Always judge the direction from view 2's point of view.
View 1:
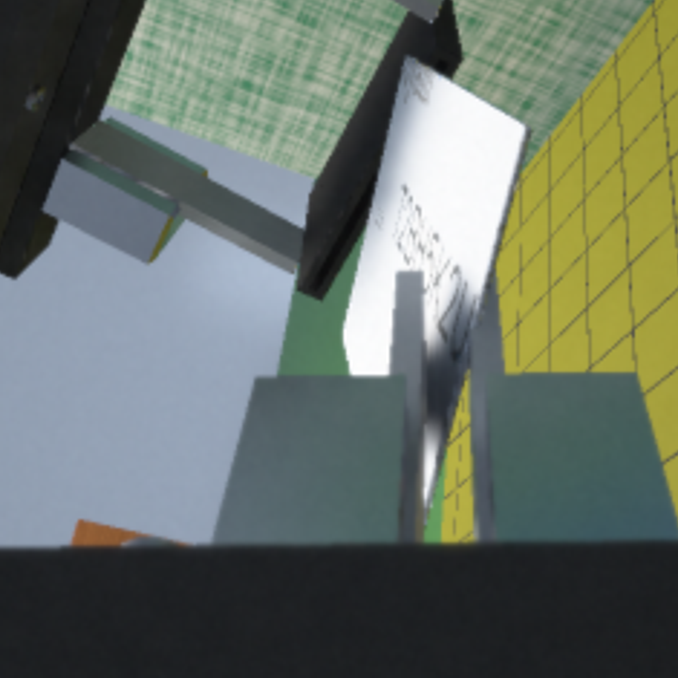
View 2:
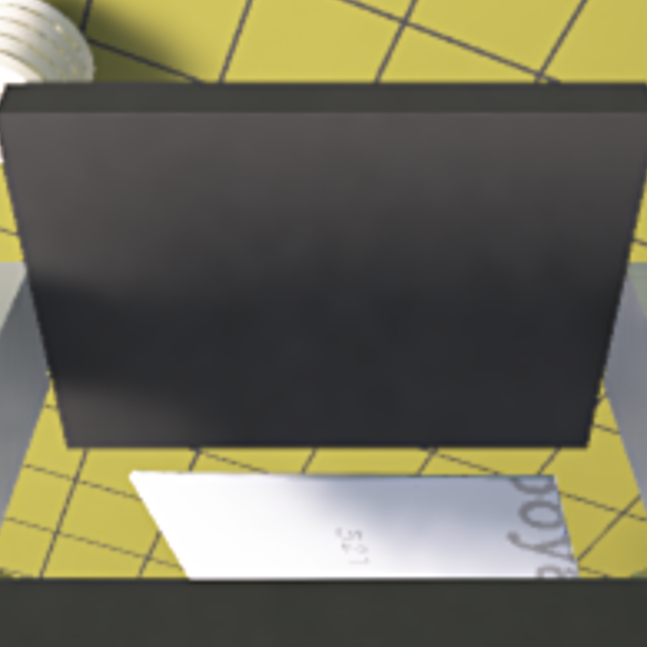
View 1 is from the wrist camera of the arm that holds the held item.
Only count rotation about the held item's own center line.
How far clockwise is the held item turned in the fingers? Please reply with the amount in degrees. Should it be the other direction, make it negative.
-15
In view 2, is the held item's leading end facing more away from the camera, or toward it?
toward
